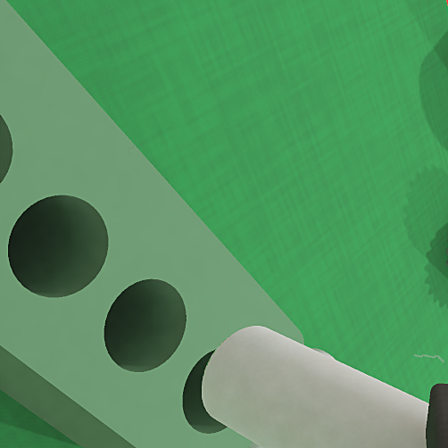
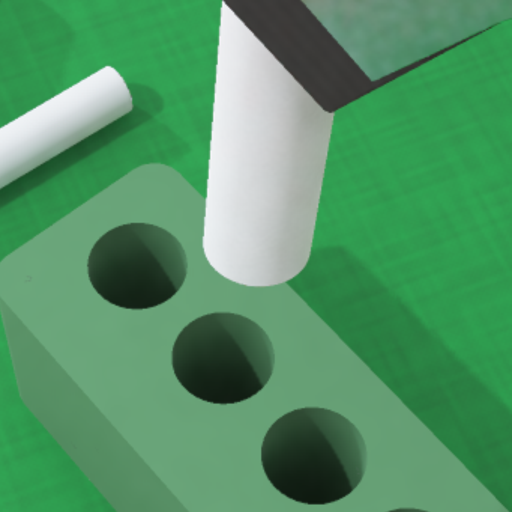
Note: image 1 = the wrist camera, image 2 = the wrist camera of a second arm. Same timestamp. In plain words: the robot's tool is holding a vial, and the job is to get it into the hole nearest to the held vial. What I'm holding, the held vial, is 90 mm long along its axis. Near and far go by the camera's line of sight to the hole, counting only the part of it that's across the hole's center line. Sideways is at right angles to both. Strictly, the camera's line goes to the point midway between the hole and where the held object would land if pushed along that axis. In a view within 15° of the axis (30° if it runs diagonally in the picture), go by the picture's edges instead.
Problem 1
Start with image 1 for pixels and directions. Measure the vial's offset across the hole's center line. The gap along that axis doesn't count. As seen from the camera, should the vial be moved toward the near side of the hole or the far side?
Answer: far

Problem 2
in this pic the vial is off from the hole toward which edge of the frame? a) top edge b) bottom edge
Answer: b

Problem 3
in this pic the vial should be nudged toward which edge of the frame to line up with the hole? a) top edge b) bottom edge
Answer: a

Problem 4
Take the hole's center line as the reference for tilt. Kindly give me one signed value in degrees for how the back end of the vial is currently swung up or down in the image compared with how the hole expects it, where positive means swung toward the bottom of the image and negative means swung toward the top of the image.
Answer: +9°

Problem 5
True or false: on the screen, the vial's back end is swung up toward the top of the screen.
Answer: False
